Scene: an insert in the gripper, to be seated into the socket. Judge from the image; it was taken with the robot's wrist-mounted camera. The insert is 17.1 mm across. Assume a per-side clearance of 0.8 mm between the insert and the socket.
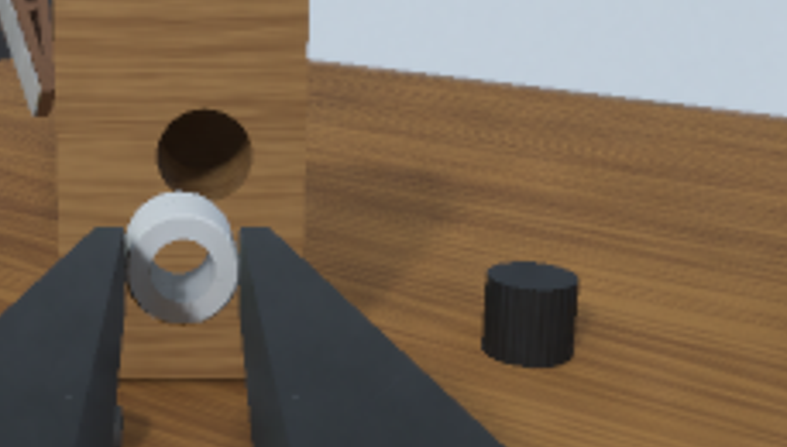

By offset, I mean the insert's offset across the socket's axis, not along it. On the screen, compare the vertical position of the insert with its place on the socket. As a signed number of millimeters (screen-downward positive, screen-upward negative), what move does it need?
-2.8 mm
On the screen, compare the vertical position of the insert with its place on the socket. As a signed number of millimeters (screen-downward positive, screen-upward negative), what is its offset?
+2.8 mm
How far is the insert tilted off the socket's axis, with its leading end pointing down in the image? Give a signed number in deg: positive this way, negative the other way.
3
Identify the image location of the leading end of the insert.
x=178, y=244
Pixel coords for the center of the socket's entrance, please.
x=204, y=156
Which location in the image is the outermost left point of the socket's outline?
x=156, y=156
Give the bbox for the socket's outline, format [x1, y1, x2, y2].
[156, 109, 252, 202]
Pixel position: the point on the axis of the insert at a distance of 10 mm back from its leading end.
x=181, y=260
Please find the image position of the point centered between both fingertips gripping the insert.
x=182, y=265
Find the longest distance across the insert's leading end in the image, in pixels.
107
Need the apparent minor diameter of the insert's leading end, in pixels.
103
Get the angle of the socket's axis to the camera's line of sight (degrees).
13
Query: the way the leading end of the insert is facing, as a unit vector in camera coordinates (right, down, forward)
[-0.04, -0.20, 0.98]
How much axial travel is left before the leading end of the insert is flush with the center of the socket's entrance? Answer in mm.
Can't tell exactly from nearly end-on: roughly 29 to 55 mm. A side view would settle it.
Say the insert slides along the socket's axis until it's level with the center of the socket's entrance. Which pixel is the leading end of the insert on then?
x=179, y=170
